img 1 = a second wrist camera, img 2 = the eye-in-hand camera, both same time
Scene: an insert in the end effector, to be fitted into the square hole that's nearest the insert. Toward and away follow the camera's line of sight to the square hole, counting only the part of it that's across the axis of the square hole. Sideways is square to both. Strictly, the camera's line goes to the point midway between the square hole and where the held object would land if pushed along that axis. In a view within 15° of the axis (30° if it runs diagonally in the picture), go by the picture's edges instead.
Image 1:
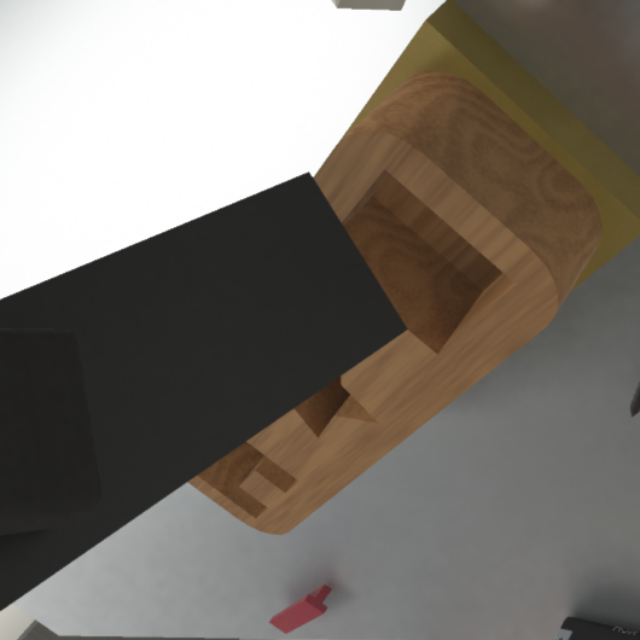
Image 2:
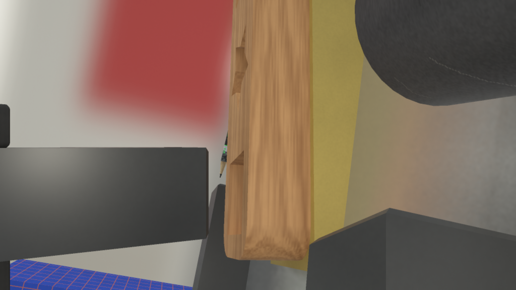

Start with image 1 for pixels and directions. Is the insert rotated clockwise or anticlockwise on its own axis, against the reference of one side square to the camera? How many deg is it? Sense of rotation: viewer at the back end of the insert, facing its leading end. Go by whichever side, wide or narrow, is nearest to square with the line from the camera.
anticlockwise, 1.5°
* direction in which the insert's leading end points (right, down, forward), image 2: [0.89, 0.00, 0.46]
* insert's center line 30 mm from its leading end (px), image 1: (147, 371)
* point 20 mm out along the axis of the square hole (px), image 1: (346, 349)
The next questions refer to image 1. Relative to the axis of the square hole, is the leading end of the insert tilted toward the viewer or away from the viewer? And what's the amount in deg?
away, 7.5°
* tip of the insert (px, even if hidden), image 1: (311, 280)
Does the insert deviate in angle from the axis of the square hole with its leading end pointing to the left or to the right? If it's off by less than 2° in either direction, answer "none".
right
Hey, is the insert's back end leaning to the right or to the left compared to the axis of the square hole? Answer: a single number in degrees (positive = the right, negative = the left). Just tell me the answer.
-13.0
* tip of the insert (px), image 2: (195, 188)
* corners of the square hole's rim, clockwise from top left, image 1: (384, 169), (516, 284), (437, 354), (316, 254)
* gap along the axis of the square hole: 14.2 mm
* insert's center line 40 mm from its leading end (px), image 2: (48, 196)
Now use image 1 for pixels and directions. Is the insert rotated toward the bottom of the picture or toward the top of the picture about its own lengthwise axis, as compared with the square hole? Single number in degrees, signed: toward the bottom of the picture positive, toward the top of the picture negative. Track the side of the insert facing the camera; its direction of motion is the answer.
+12.1
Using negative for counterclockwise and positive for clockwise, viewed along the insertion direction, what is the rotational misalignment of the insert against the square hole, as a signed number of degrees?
+12.1°
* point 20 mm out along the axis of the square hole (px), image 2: (174, 192)
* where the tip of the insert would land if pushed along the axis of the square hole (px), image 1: (361, 227)
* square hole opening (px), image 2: (235, 195)
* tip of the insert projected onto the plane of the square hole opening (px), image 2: (241, 190)
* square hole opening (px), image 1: (413, 268)
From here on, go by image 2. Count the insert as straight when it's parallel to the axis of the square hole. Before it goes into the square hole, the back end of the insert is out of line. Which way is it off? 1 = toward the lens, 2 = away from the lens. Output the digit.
1
